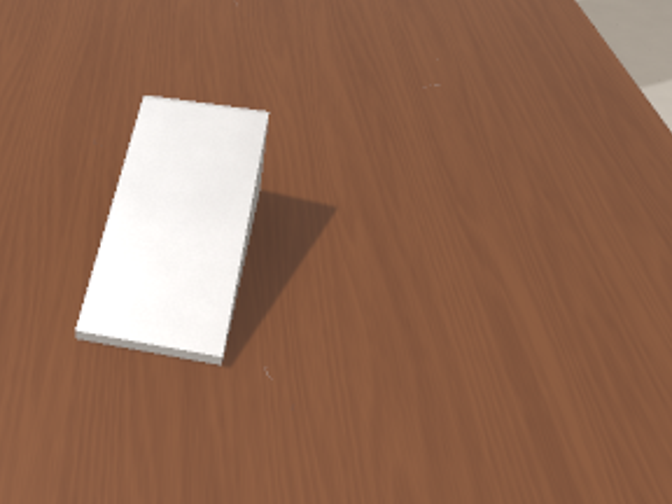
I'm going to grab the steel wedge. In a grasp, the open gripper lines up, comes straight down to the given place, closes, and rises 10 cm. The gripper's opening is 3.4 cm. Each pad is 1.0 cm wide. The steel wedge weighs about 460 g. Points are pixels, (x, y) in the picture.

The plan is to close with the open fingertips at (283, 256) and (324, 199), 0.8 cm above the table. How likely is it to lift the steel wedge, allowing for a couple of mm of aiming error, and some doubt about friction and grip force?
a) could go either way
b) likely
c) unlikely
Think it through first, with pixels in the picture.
Way in: clear.
Between the pads: nothing. They close 0.7 cm to the side of it.
Answer: c
